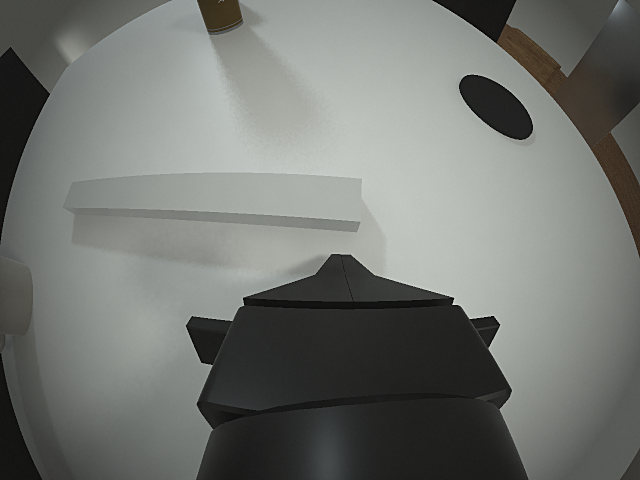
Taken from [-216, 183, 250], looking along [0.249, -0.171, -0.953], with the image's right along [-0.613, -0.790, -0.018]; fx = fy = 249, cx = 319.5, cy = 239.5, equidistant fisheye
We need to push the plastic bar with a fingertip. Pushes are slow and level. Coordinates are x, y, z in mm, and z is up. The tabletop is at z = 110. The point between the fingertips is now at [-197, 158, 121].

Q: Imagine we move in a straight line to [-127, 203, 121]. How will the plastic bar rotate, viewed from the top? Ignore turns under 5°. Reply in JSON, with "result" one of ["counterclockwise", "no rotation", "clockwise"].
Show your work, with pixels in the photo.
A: The push goes from [340, 258] to [209, 213].
In the photo, it goes mostly left.
The center of mass is at [164, 196].
The push's line passes through the center of mass.
Pushing left, through the center of mass, slides it with almost no turn.
Answer: {"result": "no rotation"}
